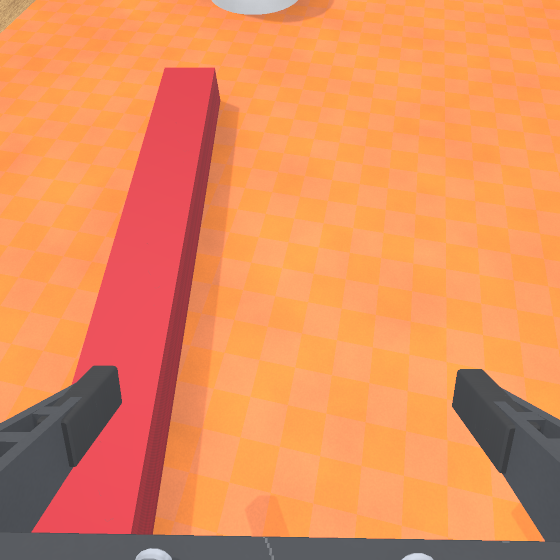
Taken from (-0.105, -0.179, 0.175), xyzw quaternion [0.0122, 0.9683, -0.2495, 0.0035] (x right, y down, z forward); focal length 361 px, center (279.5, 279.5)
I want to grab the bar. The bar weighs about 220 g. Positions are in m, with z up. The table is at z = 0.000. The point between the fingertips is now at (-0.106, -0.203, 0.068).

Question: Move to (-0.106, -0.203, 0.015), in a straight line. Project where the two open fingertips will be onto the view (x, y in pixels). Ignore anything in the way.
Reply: (170, 413) and (402, 416)

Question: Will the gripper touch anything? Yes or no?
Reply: Yes
